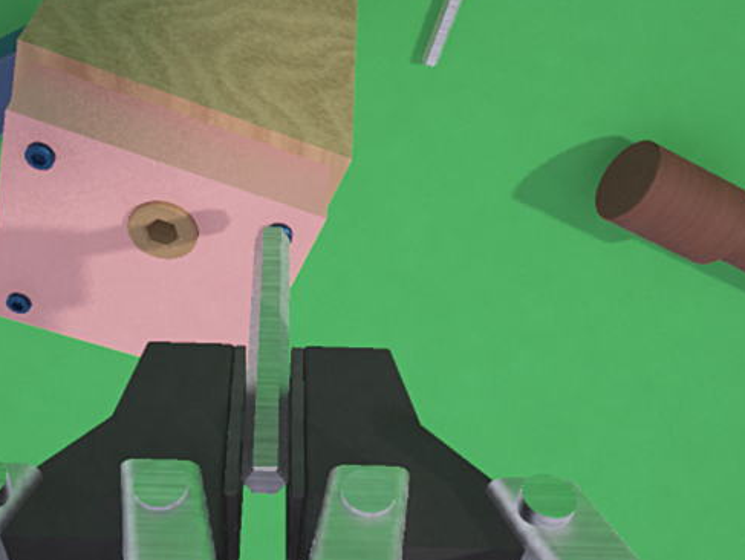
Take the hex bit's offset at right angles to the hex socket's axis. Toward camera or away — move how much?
9 mm away from the camera.
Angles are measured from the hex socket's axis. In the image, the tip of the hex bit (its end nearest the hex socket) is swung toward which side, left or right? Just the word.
left
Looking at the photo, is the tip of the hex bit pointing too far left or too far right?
It's pointing too far left.
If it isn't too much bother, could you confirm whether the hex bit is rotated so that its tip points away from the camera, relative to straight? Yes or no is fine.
Yes
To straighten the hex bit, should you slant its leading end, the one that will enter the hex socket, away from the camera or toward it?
toward
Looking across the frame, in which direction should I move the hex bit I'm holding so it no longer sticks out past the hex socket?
To the left.
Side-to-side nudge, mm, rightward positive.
-16 mm
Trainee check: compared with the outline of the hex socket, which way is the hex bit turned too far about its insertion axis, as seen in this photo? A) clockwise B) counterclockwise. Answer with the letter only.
B
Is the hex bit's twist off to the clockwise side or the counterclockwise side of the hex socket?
counterclockwise
